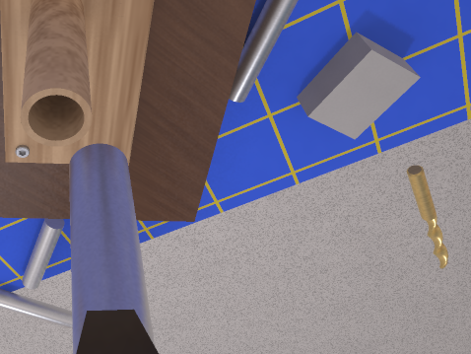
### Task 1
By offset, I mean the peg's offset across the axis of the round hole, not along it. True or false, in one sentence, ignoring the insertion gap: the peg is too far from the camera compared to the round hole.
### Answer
False, it is not too far from the camera.

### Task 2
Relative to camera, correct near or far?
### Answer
Far

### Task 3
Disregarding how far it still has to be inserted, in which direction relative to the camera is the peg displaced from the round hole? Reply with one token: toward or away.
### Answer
toward

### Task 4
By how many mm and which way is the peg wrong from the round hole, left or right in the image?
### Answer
7.2 mm right

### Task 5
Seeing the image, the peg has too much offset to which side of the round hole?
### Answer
The right

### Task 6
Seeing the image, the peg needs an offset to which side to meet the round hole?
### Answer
The left
